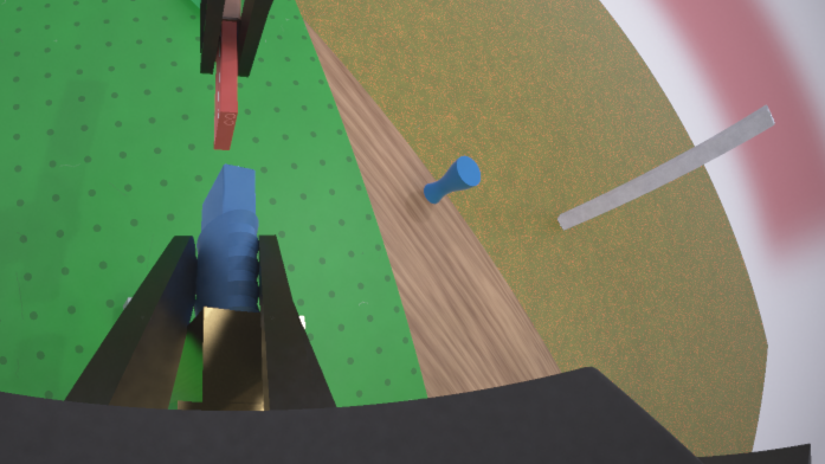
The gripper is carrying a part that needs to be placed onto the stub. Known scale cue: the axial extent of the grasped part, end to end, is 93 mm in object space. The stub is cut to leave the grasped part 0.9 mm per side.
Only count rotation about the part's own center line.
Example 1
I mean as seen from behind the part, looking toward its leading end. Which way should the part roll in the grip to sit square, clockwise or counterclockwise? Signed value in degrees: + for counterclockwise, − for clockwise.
21
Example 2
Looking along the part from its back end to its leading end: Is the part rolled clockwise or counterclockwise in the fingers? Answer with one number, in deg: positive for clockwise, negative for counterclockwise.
21
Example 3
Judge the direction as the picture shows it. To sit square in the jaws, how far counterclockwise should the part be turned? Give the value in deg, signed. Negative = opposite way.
21
